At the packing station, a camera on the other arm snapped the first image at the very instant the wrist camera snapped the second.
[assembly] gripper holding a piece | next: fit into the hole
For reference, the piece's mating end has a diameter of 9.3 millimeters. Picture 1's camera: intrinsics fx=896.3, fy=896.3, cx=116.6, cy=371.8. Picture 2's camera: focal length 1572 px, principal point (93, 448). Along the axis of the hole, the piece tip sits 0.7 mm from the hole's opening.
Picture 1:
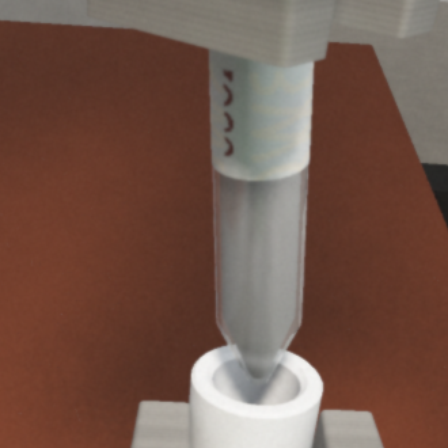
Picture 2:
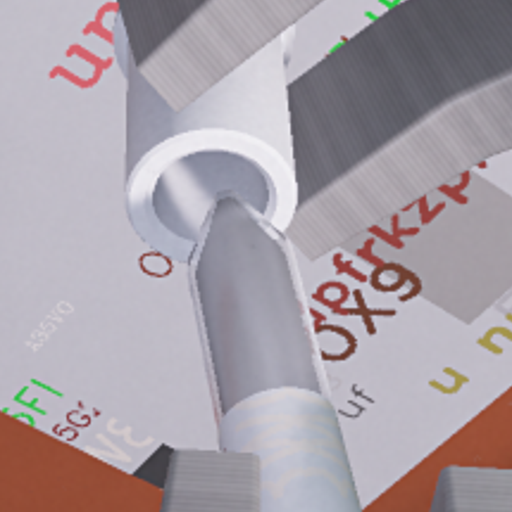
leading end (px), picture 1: (258, 379)
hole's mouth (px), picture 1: (257, 376)
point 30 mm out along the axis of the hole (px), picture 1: (291, 126)
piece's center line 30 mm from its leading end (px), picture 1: (260, 132)
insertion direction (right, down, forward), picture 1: [-0.03, 0.83, 0.56]
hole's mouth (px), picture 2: (210, 202)
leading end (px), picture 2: (225, 199)
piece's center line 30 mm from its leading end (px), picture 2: (283, 455)
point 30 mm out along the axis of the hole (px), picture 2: (220, 445)
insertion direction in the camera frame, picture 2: [0.03, -0.73, 0.68]
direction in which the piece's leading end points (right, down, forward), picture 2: [-0.09, -0.76, 0.64]
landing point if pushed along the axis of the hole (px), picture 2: (225, 194)
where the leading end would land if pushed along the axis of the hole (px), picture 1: (257, 383)
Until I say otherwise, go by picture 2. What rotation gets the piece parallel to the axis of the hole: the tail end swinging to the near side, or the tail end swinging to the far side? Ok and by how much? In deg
near side, 3 degrees
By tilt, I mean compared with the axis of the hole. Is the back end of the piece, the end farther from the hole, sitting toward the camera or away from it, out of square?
Away from it
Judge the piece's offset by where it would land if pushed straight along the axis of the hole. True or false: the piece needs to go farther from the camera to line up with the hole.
True
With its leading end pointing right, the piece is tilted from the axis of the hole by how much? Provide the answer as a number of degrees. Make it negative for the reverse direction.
-7
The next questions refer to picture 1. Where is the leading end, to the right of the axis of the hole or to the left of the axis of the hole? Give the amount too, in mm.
right, 0.2 mm
